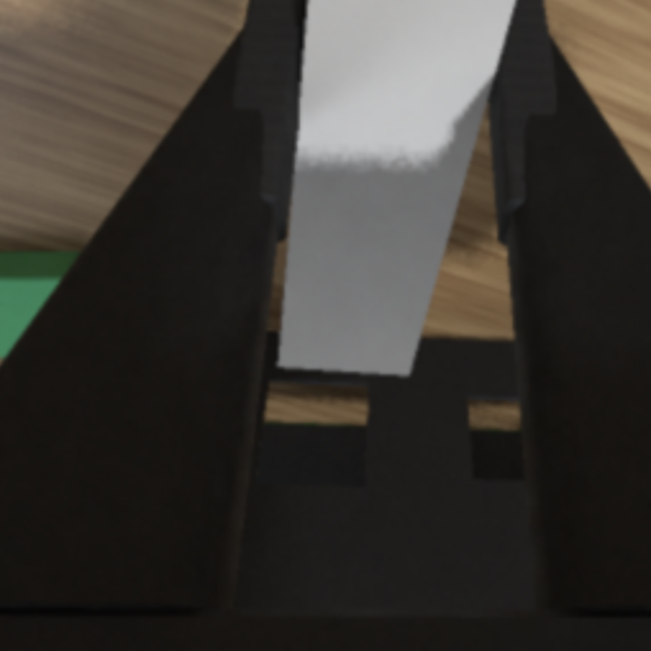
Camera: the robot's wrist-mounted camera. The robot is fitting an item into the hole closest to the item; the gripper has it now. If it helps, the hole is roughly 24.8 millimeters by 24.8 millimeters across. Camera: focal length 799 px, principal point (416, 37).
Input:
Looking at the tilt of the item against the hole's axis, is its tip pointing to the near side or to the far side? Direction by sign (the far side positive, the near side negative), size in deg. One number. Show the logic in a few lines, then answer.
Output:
Tip at (347, 312)
50 mm back along its center line: (383, 109)
If it were straight, that would be at (363, 102)
The difference has a component of 5.6 px to the near side
At about 4.94 px/mm, that's 5.6 / 4.94 = 1.1 mm
Its rear end leans asin(1.1 / 50) = 1° that way, so its tip points to the far side
Final answer: 1
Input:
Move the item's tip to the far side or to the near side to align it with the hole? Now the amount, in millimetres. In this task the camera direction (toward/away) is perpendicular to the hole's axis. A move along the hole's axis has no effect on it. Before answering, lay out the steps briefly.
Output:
Tip at (347, 312), hole at (314, 430)
Gap along the axis ≈ 67.1 mm
Pushed straight in, it lands at (334, 483)
Its miss has a component of 52.6 px to the near side
Scale that way ≈ 4.41 px/mm
Offset = 52.6 / 4.41 = 11.9 mm
Final answer: Far side, 11.9 mm
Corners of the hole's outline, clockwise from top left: (269, 379), (368, 383), (364, 487), (254, 483)
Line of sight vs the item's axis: 32 degrees
